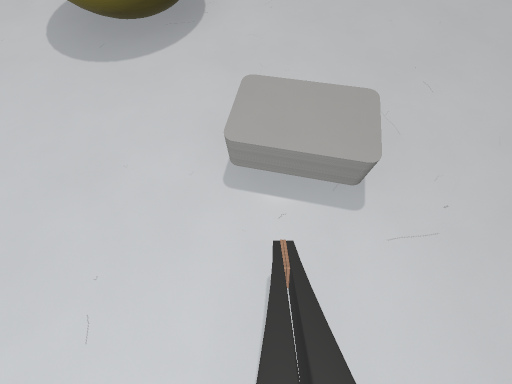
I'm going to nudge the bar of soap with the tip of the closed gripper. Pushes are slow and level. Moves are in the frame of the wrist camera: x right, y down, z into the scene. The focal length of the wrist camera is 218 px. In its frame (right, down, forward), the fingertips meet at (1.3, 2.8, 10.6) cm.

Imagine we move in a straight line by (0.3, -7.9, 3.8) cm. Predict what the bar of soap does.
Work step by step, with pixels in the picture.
The push goes from (282, 248) to (280, 113).
In the picture, it goes mostly up.
The center of mass is at (300, 128). Projected to the push's height, it's at (301, 124).
The push's line passes left of the center of mass.
Pushing up, left of the center of mass, turns it clockwise.
Answer: It slides, and turns clockwise by about 25° (seen from above).
